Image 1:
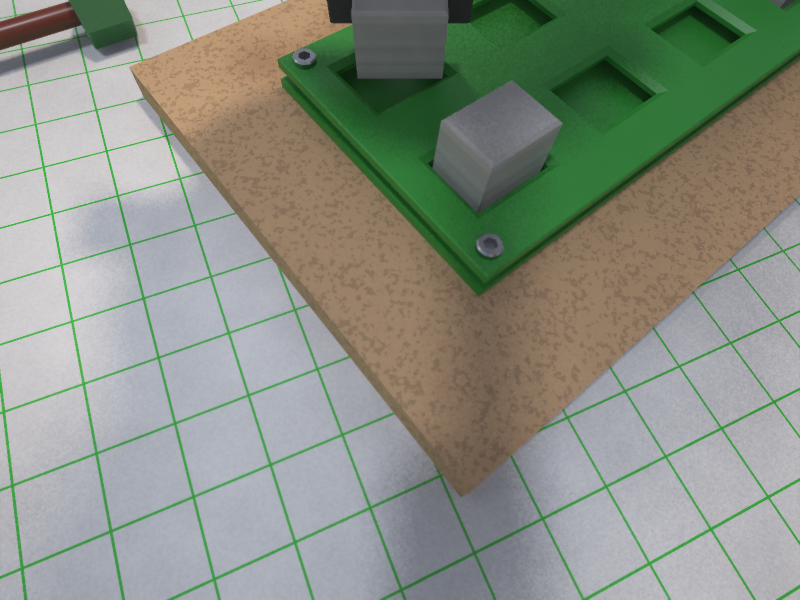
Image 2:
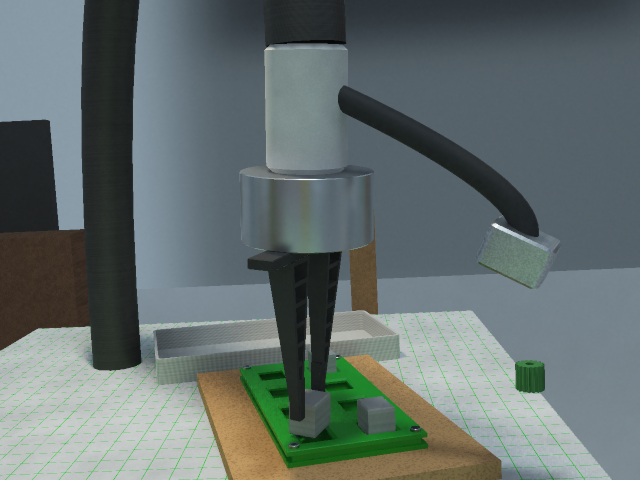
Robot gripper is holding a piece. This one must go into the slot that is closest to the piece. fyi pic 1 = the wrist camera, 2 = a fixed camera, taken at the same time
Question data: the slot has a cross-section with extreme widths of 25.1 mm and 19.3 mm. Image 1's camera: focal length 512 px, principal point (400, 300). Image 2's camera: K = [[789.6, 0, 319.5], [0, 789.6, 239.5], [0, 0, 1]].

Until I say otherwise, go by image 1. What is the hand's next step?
Tilt the piece's upper end 4° to the right and 5° further from the camera, pivoting on its leading end. Turn it 39° anticlockwise, as seen from its upper end. Shift the piece 2 mm to the left and 4 mm nearer to the camera. Then push it straight in.

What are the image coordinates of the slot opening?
(392, 69)

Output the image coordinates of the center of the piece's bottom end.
(400, 56)

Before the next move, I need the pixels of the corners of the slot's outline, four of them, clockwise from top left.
(335, 67), (405, 33), (448, 71), (378, 109)

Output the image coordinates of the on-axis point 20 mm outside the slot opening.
(397, 0)

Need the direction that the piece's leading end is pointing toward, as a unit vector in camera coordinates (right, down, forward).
[0.00, 0.36, 0.93]

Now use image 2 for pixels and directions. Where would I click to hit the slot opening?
(313, 433)

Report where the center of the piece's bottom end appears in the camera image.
(310, 429)

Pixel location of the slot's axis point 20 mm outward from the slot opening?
(312, 401)

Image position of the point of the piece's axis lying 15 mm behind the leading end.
(309, 406)

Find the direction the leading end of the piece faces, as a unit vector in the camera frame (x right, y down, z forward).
[0.00, 0.98, 0.21]

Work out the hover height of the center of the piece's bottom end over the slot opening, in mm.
1

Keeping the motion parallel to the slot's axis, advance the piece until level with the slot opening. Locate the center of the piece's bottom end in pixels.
(310, 431)

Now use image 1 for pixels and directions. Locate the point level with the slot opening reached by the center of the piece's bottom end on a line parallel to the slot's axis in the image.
(399, 61)
